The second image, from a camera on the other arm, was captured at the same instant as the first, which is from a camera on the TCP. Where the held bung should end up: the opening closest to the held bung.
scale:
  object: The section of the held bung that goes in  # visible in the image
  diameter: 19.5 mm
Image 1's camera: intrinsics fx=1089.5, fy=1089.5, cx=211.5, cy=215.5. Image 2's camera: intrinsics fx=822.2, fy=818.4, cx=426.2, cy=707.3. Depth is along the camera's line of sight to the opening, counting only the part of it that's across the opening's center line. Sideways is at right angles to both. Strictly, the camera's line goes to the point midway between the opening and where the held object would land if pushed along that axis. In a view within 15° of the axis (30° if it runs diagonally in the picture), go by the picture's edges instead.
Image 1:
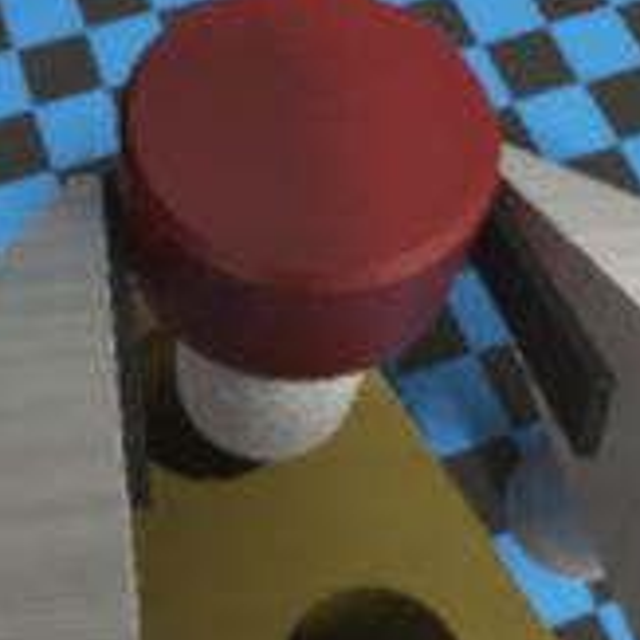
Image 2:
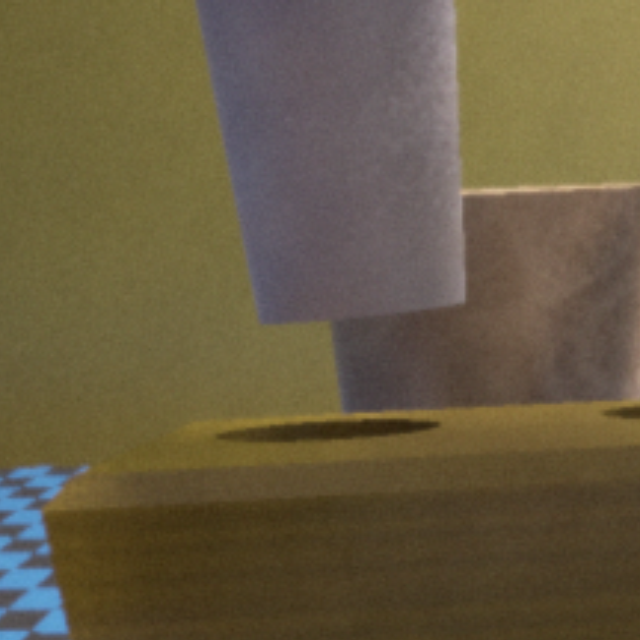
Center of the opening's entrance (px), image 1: x=207, y=394
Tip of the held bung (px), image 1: x=265, y=374
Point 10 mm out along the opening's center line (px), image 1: x=219, y=357
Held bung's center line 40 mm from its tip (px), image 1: x=304, y=151
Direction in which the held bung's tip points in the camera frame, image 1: [-0.03, 0.53, 0.85]
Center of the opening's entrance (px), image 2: x=329, y=429
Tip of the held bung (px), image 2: x=362, y=311
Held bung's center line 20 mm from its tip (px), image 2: x=328, y=26
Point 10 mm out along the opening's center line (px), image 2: x=318, y=305
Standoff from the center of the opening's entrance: 10 mm
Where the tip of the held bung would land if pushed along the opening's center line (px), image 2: x=370, y=424
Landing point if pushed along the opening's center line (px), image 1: x=250, y=409
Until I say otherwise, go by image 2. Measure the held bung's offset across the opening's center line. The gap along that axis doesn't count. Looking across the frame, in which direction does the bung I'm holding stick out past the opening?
To the right.
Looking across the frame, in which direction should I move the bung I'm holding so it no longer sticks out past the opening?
To the left.
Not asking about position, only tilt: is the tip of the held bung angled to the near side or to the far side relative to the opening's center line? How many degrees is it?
Far side, 5 degrees
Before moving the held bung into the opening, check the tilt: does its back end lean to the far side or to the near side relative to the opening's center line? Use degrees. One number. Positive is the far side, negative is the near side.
-5
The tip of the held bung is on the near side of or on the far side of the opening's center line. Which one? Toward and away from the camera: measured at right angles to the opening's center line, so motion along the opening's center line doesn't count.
Far side
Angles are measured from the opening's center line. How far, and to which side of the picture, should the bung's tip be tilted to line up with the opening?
3° to the left
